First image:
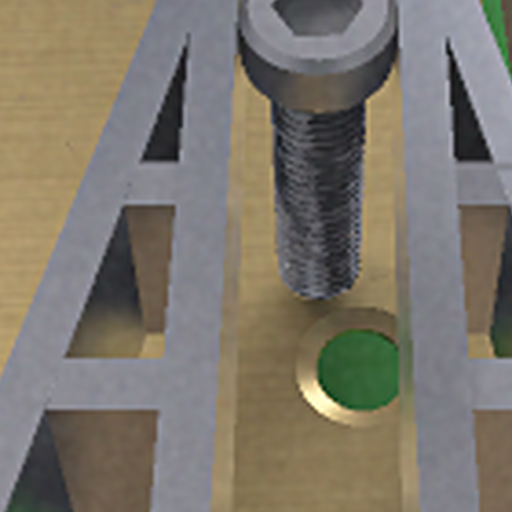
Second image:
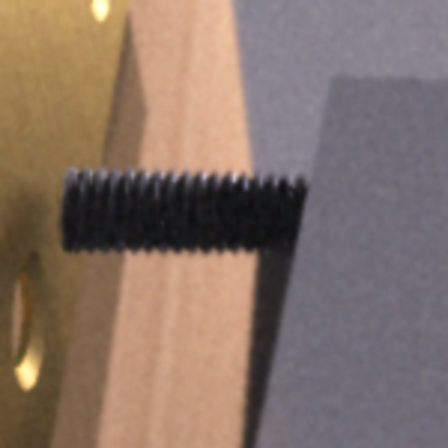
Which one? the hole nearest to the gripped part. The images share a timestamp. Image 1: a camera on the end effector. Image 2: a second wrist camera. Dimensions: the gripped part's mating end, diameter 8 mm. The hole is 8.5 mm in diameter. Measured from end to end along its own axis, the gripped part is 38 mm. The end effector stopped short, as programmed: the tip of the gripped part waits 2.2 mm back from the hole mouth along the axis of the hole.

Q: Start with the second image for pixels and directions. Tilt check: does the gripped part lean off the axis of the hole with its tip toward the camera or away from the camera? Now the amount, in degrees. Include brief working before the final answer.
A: If it were straight, the gripped part would be seen about 78° from end-on
It's seen about 78° from end-on
Its back end leans 78 - 78 = 0°
So: 0 deg
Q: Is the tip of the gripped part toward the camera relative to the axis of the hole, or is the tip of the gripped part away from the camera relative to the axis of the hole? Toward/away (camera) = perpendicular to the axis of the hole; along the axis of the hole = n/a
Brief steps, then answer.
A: The second image: tip at (65, 210), hole at (30, 319)
The first image: tip at (319, 265), hole at (361, 364)
Let g be the gap along the axis, d the offset away from the second image's camera, and s the offset downward in the second image
s ≈ -9.6 mm
In the second image it looks 2.6 mm out along the axis: 0.97 g + 0.23 d + 0.01 s = 2.6
In the first image it looks -4.3 mm across the axis (right is positive): 0.78 d + 0.63 s = -4.3
Solving: g = 2.2 mm, d = 2.2 mm
So: Away
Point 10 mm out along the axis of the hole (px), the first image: (363, 309)
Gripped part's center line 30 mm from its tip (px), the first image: (318, 68)
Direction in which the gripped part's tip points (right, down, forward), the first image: [0.00, 0.66, 0.75]
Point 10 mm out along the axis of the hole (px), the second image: (145, 321)
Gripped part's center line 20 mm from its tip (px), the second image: (290, 214)
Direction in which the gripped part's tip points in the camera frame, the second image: [-1.00, -0.02, -0.02]
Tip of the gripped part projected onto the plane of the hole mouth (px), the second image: (40, 209)
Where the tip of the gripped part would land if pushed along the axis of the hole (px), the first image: (319, 278)
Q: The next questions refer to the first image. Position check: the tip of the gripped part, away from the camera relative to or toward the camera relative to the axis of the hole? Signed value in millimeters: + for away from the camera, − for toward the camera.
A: 9.0
